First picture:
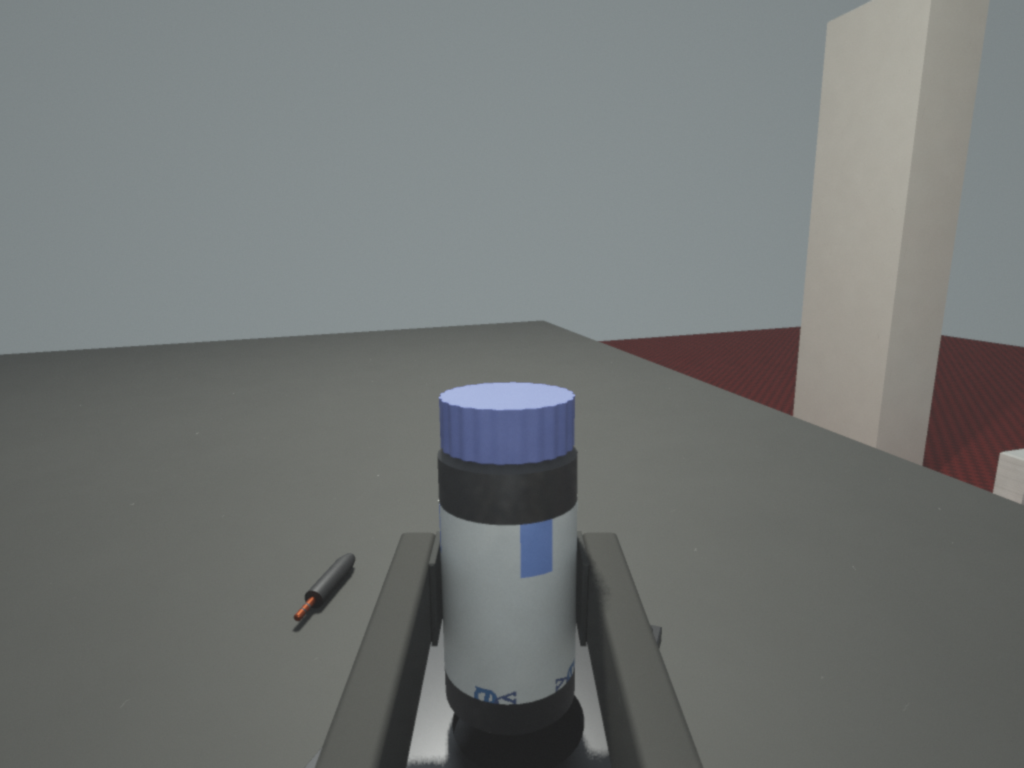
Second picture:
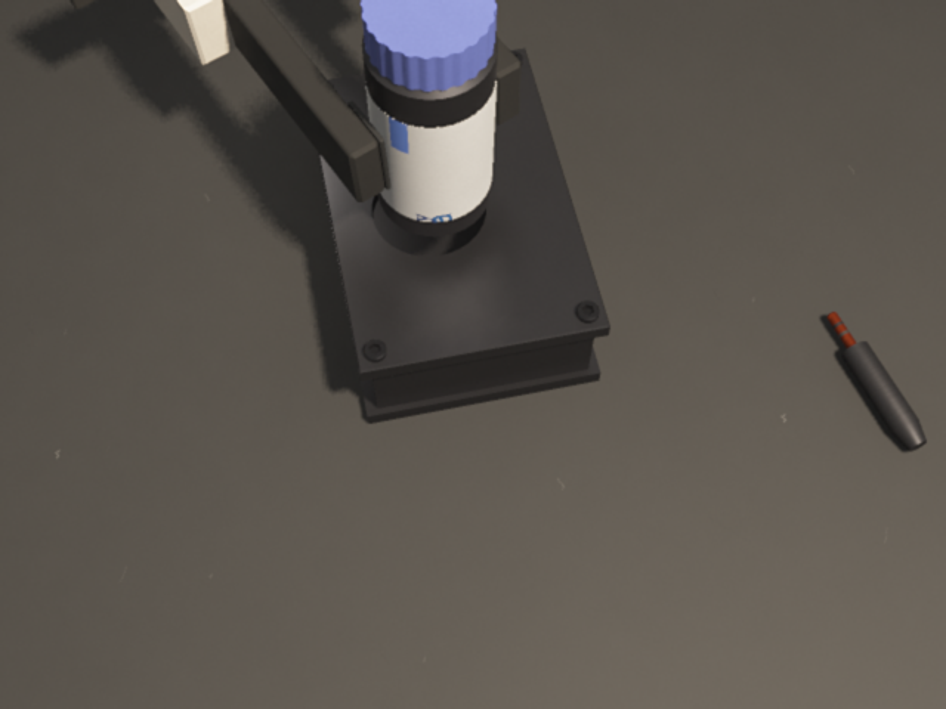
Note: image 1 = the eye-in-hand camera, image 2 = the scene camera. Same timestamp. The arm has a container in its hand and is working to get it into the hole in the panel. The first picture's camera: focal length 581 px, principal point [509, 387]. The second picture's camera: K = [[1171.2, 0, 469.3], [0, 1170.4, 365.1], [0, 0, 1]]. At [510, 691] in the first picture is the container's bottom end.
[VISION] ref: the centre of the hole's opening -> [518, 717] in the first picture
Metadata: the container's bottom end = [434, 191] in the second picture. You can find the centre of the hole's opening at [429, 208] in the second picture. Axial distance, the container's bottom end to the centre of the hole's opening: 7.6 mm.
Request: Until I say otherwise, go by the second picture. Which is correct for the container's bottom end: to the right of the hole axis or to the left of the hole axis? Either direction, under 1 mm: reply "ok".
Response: Right
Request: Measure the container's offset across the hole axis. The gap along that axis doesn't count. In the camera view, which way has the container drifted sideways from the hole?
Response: To the right
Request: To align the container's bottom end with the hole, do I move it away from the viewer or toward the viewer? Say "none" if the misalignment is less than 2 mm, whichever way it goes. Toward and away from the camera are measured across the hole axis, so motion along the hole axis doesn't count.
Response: none
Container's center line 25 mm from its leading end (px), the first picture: [509, 605]
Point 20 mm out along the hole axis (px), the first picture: [516, 652]
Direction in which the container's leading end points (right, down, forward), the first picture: [0.01, 0.98, 0.19]
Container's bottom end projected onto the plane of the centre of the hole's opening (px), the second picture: [435, 206]
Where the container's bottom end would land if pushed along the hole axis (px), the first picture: [511, 716]
